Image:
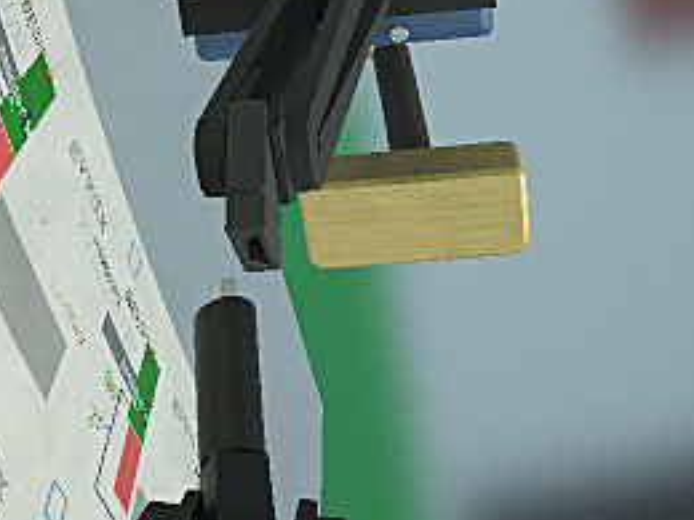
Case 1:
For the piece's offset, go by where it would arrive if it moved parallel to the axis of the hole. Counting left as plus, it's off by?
4.5 mm
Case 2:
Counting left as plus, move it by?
-4.5 mm
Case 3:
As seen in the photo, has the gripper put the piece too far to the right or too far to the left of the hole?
It has put it too far to the left.
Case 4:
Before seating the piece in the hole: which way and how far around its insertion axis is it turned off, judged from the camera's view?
clockwise 26°
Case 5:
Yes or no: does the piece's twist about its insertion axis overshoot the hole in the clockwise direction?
Yes
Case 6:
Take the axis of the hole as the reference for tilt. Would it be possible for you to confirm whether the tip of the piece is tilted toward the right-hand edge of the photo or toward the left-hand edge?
It is tilted toward the left-hand edge.
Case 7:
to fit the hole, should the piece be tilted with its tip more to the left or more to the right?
right
